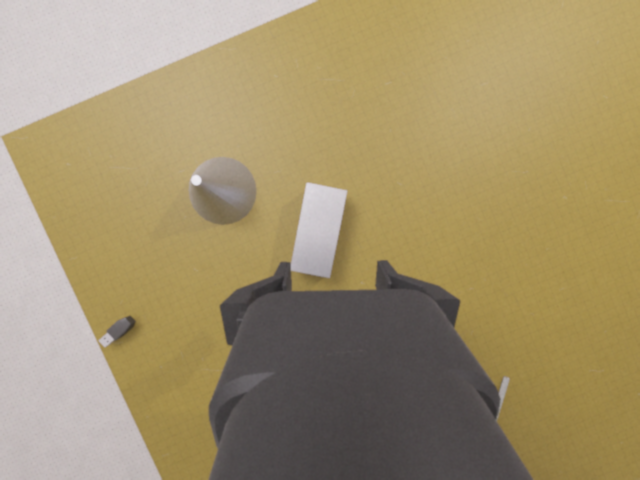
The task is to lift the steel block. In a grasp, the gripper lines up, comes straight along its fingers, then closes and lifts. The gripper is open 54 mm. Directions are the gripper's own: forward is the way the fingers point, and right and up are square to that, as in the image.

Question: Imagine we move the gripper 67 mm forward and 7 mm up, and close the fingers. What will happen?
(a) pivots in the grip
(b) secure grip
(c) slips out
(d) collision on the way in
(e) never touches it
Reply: d

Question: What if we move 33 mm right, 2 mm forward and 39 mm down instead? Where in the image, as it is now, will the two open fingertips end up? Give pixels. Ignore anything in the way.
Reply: (342, 321) and (418, 319)

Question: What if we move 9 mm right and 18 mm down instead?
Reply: (306, 298) and (387, 296)

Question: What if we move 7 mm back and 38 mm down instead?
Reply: (293, 329) and (374, 327)

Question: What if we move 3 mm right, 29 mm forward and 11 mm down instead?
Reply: (299, 268) and (370, 267)

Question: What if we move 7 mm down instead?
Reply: (292, 284) and (375, 283)

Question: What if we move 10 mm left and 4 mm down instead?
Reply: (276, 280) and (360, 279)

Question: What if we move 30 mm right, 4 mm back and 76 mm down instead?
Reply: (337, 366) and (410, 365)

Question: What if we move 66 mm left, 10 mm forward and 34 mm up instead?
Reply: (184, 221) and (271, 220)
